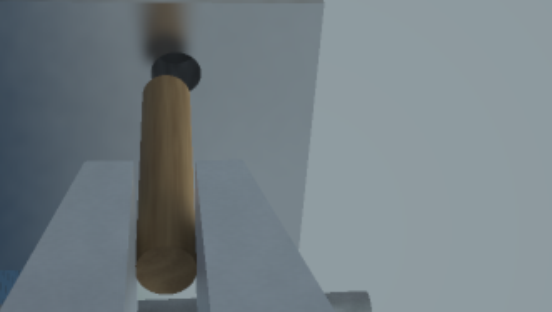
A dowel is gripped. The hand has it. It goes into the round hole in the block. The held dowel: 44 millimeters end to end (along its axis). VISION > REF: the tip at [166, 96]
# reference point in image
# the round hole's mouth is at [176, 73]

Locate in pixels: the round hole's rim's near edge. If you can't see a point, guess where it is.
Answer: [175, 52]
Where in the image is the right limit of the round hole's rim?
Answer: [201, 73]
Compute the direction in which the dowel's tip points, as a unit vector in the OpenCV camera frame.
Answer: [-0.09, -0.58, 0.81]
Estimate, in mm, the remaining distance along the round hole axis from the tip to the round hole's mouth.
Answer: 7 mm
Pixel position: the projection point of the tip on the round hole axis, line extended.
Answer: [176, 97]
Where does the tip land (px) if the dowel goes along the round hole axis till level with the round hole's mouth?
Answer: [165, 72]
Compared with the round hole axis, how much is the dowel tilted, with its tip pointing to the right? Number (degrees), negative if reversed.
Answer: 1
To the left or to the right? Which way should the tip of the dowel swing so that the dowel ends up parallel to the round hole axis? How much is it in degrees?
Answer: Left, 1°
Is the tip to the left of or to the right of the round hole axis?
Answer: Left
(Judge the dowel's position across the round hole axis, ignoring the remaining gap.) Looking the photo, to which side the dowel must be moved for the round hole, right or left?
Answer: Right
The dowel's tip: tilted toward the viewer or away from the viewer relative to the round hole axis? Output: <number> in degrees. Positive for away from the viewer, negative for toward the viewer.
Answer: 7
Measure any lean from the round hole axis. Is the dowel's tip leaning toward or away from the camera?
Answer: It's leaning away from the camera.
